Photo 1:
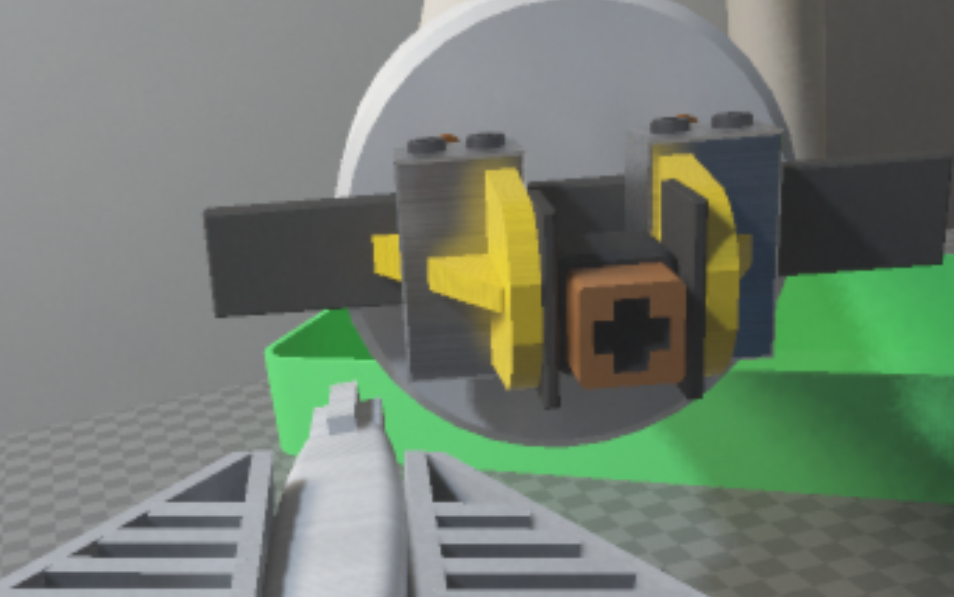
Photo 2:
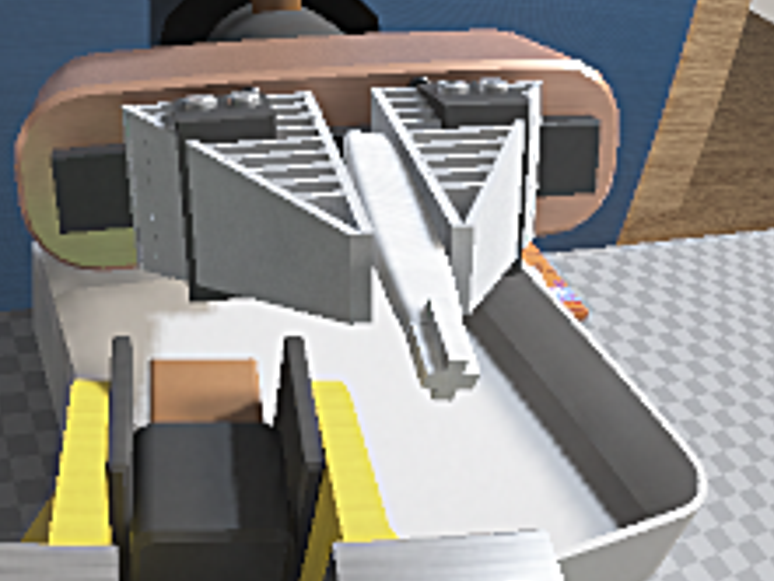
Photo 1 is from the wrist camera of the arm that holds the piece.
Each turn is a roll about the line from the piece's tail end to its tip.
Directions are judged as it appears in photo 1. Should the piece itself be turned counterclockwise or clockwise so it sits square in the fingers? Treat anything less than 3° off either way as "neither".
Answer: Clockwise
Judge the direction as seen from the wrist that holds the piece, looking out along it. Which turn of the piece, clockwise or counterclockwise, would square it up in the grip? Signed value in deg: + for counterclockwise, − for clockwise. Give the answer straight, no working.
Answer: -10
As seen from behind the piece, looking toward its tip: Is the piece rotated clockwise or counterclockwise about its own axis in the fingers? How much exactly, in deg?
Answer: Counterclockwise, 10°
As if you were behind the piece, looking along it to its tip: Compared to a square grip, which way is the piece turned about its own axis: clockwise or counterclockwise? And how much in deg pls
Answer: Counterclockwise, 10°
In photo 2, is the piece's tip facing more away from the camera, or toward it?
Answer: Toward
